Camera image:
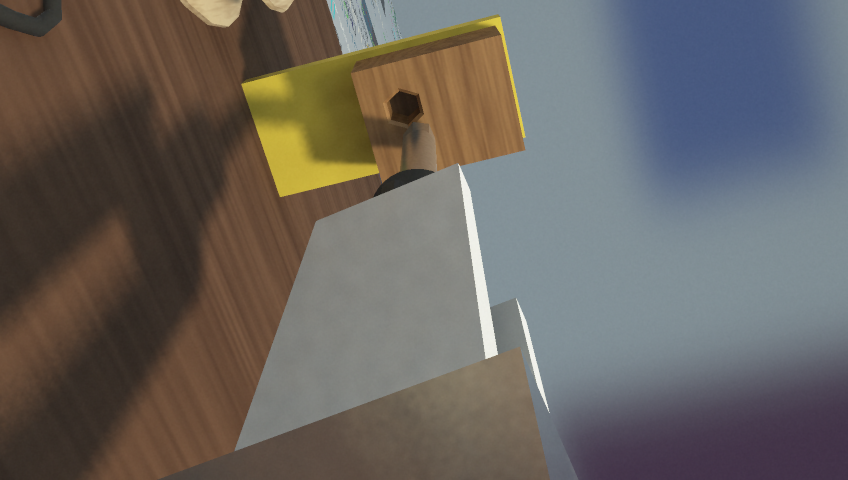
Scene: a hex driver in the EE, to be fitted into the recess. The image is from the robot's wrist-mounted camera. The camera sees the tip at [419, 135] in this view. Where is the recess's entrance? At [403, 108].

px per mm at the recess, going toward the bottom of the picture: 3.8
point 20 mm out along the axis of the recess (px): [401, 127]
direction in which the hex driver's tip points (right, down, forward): [0.00, -0.38, 0.92]

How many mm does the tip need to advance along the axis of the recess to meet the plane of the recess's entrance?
Hard to tell from nearly end-on: about 0 to 6 mm. A look from the side would help.
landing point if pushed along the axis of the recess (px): [419, 134]
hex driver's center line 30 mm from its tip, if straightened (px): [418, 170]

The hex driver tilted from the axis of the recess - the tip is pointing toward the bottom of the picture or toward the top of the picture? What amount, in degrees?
0.0 deg

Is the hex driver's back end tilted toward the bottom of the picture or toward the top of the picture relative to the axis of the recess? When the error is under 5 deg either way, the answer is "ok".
ok

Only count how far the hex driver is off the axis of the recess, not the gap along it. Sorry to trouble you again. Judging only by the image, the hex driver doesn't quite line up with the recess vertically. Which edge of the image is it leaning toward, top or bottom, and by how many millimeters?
Bottom, 7 mm

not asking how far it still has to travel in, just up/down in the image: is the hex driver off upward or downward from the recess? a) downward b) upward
a

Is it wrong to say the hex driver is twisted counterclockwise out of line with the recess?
No

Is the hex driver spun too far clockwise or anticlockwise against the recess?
anticlockwise

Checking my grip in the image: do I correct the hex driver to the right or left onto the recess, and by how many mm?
Left, 4 mm

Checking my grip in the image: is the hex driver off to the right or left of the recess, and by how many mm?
Right, 4 mm
